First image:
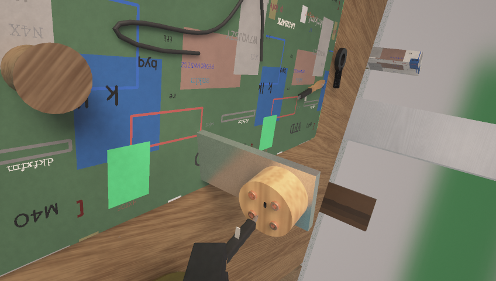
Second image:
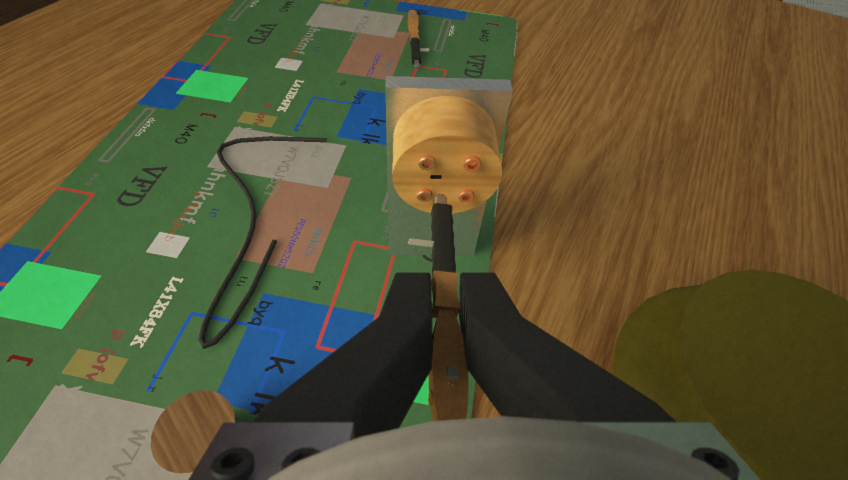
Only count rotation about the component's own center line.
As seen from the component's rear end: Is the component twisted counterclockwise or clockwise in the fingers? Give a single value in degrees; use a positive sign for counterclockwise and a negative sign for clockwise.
-10
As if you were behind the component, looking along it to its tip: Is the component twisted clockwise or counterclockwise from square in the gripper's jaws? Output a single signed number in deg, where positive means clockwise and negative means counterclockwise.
10
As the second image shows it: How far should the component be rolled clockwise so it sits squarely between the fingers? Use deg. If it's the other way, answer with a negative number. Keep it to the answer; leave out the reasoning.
-10
